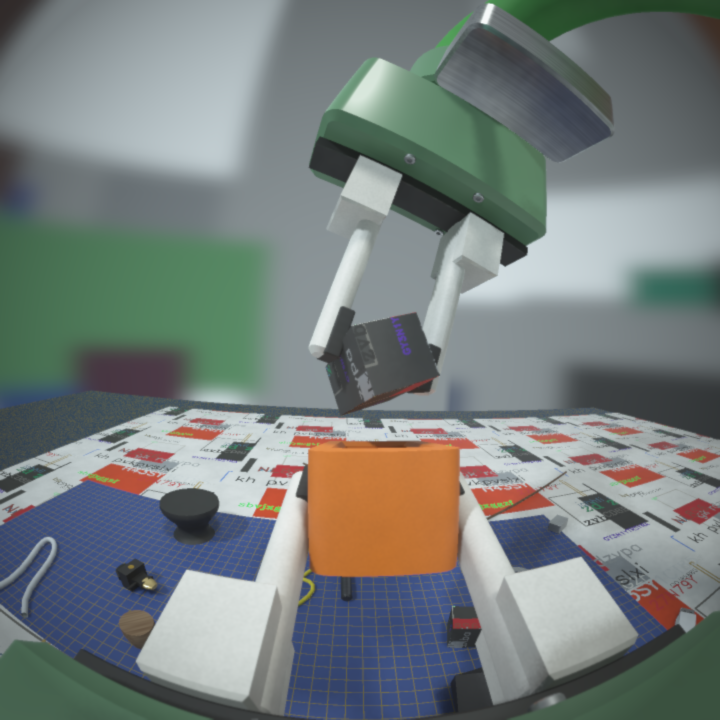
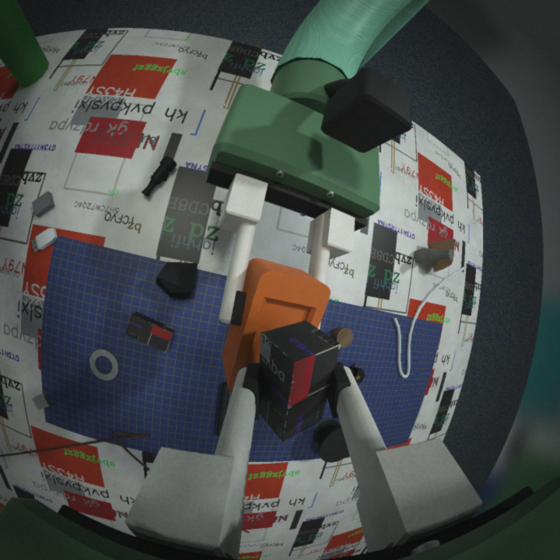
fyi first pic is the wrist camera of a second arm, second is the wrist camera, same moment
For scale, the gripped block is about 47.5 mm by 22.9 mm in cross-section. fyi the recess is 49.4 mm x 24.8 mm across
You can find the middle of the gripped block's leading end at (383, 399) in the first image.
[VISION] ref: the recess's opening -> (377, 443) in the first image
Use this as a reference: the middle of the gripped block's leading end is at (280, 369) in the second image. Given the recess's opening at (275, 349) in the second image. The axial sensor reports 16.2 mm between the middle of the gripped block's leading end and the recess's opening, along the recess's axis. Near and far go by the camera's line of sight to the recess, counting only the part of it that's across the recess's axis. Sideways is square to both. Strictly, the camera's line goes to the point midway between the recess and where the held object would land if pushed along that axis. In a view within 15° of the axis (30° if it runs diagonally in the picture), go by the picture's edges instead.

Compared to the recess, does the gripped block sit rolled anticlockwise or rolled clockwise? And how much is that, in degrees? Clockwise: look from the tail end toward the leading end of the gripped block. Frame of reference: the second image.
anticlockwise, 16 deg
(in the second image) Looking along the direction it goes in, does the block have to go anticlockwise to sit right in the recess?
No
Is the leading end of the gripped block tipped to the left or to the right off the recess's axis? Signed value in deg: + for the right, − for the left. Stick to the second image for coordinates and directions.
-14
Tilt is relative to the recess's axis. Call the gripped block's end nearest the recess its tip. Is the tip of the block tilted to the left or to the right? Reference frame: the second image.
The tip is tilted to the left.
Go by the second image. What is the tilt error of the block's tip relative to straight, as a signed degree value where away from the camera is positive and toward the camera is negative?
-12°
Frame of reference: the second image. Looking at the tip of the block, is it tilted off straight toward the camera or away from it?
Toward
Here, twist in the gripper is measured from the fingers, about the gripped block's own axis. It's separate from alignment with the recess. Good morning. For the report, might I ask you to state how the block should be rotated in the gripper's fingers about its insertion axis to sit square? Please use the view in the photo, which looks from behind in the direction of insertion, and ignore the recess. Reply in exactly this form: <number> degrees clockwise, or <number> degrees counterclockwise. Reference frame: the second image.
5 degrees counterclockwise
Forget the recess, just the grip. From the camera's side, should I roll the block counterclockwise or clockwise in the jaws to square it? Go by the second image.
counterclockwise
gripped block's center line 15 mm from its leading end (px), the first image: (370, 360)
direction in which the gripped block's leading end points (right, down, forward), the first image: [0.31, 0.93, -0.19]
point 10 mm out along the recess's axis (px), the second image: (281, 359)
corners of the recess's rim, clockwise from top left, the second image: (267, 301), (312, 310), (282, 388), (241, 384)
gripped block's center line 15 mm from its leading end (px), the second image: (299, 388)
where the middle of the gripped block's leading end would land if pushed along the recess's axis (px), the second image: (270, 351)
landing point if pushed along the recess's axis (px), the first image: (383, 443)
